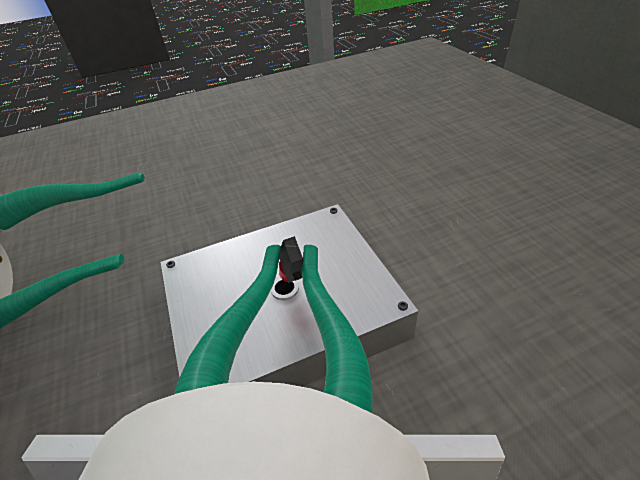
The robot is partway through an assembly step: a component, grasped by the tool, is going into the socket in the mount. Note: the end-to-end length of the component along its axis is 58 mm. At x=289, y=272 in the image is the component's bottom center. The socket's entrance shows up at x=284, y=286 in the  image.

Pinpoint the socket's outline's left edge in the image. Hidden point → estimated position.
x=274, y=289

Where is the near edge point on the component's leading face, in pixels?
x=290, y=281

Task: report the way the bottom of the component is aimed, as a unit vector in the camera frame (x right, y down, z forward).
[-0.10, 0.23, 0.97]

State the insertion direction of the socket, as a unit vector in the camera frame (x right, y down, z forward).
[0.07, 0.72, 0.69]

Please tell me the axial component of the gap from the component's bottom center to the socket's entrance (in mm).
11.0

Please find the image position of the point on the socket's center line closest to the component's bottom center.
x=281, y=273

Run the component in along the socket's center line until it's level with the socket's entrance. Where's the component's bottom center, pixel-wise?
x=291, y=285

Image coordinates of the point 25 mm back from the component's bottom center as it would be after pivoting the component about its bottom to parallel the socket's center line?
x=282, y=236

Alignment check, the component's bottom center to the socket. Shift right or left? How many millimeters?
3.9 mm left

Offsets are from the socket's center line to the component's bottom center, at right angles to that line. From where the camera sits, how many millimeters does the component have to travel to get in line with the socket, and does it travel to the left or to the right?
3.9 mm, to the left

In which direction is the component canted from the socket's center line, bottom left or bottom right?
Left

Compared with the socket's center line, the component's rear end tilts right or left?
Right

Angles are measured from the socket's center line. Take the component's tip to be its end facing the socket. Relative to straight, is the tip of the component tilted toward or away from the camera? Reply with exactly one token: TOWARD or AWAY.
AWAY
